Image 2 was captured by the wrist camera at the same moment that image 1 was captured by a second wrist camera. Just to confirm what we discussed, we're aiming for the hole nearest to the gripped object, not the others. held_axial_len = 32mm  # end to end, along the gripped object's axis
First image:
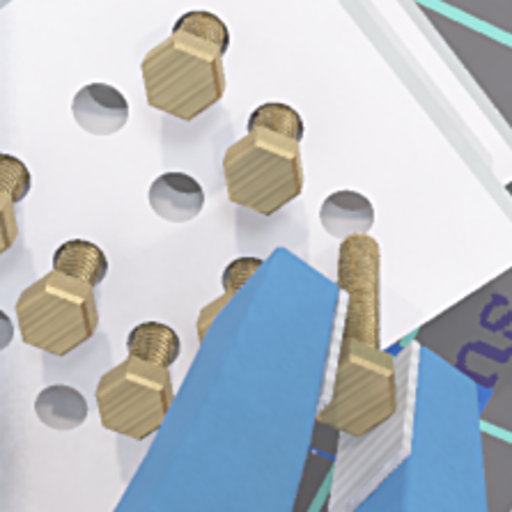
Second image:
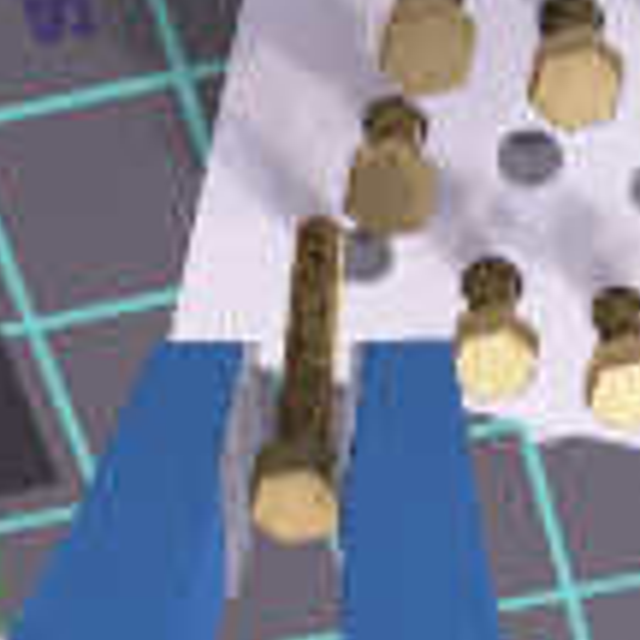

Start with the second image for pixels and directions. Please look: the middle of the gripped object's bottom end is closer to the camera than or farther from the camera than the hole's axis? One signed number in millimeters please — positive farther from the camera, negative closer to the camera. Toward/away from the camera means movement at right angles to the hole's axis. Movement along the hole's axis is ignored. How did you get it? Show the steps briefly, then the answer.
The second image: tip at [320, 235], hole at [361, 256]
The first image: tip at [359, 251], hole at [347, 215]
Let g be the gap along the axis, d the offset away from the second image's camera, and s the offset to the right in the second image
s ≈ -3.4 mm
In the second image it looks -1.3 mm out along the axis: 0.5 g + 0.87 d + 0.02 s = -1.3
In the first image it looks 3.2 mm out along the axis: 0.41 g - 0.71 d - 0.56 s = 3.2
Solving: g = 0.4 mm, d = -1.6 mm
Answer: -1.6

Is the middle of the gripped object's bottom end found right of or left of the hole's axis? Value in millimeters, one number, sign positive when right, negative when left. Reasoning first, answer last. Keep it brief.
Tip at [320, 235], hole at [361, 256]
Gap along the axis ≈ 0.3 mm
Pushed straight in, it lands at [320, 233]
Its miss has a component of 42.9 px left
Scale that way ≈ 12.67 px/mm
Offset = 42.9 / 12.67 = 3.4 mm
Answer: -3.4

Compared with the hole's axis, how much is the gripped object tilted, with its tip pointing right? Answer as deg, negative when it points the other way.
-2

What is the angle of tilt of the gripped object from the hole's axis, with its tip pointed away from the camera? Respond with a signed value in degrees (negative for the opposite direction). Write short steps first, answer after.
If it were straight, the gripped object would be seen about 29° from end-on
It's seen about 34° from end-on
Its back end leans 34 - 29 = 5° farther from the camera, so its tip points closer to the camera
Answer: -5
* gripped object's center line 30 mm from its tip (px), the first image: [354, 388]
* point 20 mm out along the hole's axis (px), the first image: [332, 313]
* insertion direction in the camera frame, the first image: [-0.02, -0.40, 0.92]
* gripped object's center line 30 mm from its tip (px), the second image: [298, 489]
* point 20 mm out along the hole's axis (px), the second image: [347, 397]
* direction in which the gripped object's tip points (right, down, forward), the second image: [-0.02, -0.55, 0.83]
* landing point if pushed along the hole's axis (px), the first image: [359, 249]

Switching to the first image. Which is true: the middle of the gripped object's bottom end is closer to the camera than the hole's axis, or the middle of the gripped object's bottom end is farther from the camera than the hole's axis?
farther

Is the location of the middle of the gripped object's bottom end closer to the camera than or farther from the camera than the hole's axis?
farther
